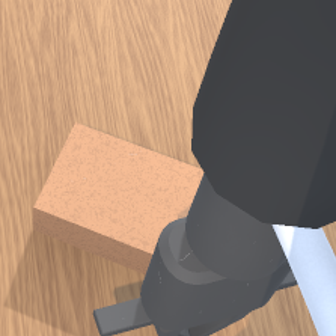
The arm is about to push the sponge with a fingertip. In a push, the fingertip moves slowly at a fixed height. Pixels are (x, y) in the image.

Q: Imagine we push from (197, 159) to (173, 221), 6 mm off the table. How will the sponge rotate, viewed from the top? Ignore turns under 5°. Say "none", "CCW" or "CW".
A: CW
